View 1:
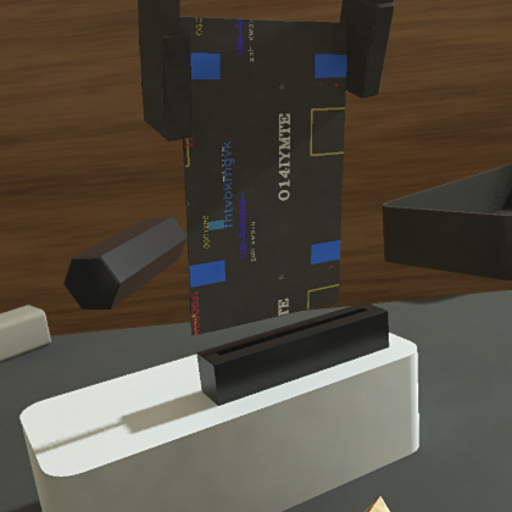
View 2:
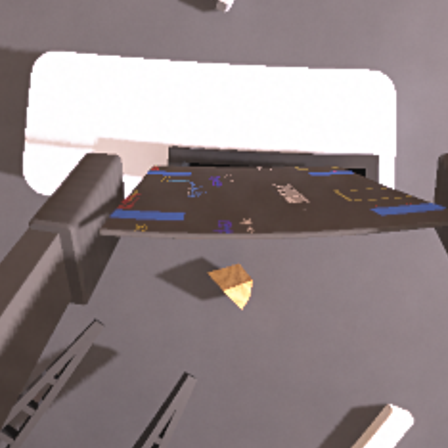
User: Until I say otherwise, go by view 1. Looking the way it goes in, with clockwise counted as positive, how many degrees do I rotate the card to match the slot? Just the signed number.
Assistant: +2
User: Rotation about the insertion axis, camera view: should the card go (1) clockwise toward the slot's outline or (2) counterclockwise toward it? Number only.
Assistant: 1
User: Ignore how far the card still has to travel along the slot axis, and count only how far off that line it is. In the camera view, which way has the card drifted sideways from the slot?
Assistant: To the left
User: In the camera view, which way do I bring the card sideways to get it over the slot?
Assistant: To the right
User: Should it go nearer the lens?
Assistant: No
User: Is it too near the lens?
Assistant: Yes
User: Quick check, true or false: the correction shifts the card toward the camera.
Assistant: False
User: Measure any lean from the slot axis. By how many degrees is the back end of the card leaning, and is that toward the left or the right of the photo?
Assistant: 5°, toward the right.
